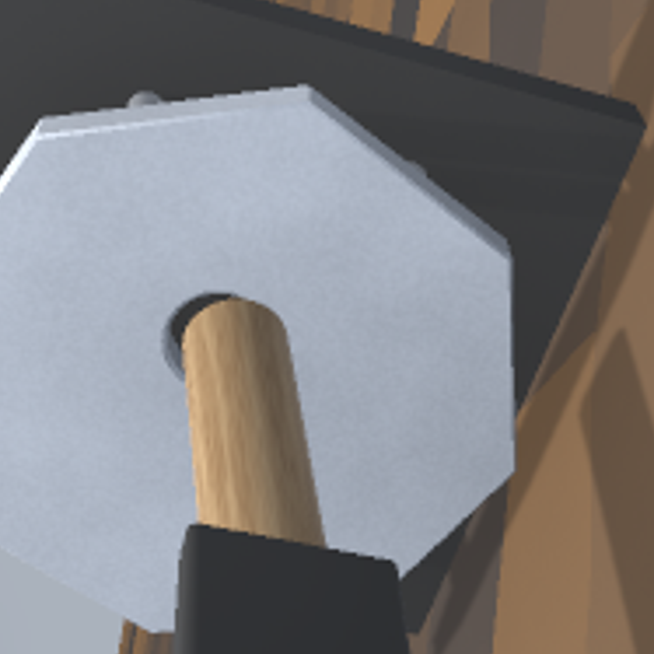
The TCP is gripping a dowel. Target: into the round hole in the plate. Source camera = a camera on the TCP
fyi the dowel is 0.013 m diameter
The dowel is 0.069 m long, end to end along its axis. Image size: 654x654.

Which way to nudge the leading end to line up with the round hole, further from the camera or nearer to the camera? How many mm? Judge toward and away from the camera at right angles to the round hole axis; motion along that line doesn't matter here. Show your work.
Leading end at (234, 338), round hole at (220, 344)
Gap along the axis ≈ 7.1 mm
Pushed straight in, it lands at (235, 310)
Its miss has a component of 34.7 px nearer to the camera
Scale that way ≈ 6.96 px/mm
Offset = 34.7 / 6.96 = 5.0 mm
Final answer: 5.0 mm further

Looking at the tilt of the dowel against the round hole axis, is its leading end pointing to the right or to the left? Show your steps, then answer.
Leading end at (234, 338)
30 mm back along its center line: (256, 494)
If it were straight, that would be at (229, 477)
The difference has a component of 27.0 px to the right
At about 9.33 px/mm, that's 27.0 / 9.33 = 2.9 mm
Its back end leans asin(2.9 / 30) = 6° that way, so its leading end points to the left
Final answer: left

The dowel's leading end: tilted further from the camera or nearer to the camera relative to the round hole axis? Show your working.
Leading end at (234, 338)
30 mm back along its center line: (256, 494)
If it were straight, that would be at (229, 477)
The difference has a component of 16.8 px further from the camera
At about 7.64 px/mm, that's 16.8 / 7.64 = 2.2 mm
Its back end leans asin(2.2 / 30) = 4° that way, so its leading end points nearer to the camera
Final answer: nearer
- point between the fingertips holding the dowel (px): (265, 635)
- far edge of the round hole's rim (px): (218, 389)
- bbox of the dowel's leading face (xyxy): [193, 302, 275, 371]
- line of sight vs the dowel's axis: 34°
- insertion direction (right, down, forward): [0.00, -0.63, 0.78]
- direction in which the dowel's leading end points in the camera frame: [-0.09, -0.68, 0.73]
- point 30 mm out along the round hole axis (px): (214, 477)
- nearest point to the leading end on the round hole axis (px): (219, 372)
